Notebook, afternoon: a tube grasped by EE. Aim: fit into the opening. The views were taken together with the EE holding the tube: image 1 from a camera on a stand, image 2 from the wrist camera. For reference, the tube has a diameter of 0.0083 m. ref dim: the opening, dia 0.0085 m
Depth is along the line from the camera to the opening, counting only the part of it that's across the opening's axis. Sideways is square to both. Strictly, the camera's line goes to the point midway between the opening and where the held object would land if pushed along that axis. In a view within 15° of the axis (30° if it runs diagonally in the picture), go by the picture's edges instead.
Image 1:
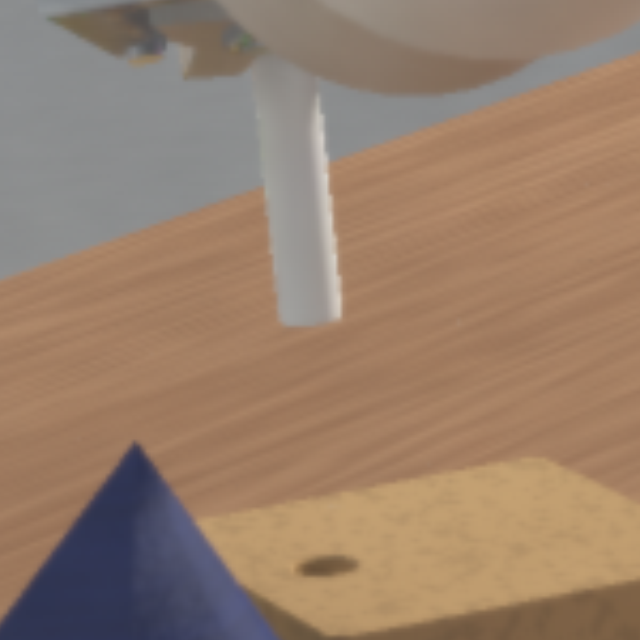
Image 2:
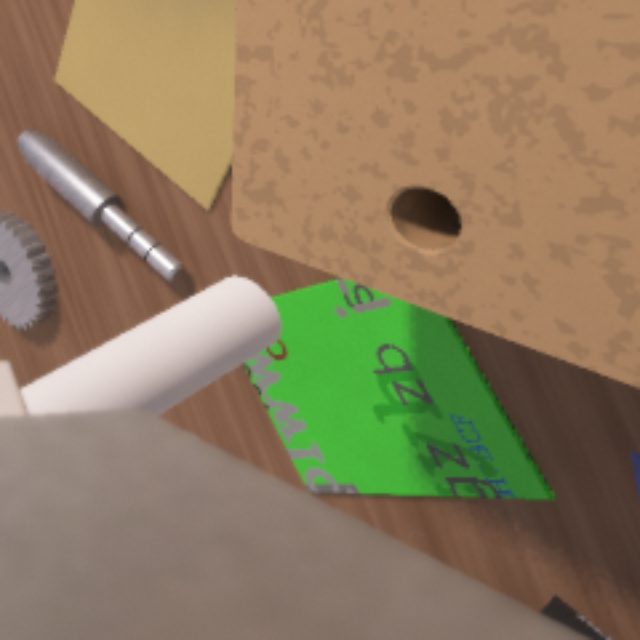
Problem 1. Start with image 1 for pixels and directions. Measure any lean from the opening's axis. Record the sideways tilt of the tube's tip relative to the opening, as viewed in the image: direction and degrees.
Right, 3°
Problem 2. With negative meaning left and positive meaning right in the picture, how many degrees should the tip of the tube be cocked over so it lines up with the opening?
-3°
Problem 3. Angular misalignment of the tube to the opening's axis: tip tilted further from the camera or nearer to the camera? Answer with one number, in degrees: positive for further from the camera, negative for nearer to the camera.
1
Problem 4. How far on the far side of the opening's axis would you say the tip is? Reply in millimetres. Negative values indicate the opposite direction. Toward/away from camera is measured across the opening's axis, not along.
-0.1
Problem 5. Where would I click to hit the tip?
[310, 317]
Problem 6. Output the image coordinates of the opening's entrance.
[324, 565]
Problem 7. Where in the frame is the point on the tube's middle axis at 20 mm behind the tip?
[295, 172]
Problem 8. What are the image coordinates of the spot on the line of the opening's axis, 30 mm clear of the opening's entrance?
[312, 351]
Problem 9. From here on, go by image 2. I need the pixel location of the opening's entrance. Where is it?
[422, 220]
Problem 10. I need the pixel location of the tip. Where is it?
[247, 311]
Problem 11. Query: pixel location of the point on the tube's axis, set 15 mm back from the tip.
[149, 368]
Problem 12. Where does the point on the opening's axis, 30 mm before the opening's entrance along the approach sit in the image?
[274, 296]
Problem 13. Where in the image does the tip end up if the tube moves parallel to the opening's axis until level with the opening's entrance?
[423, 220]
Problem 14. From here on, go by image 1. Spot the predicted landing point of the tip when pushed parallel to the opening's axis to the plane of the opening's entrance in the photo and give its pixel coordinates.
[324, 565]
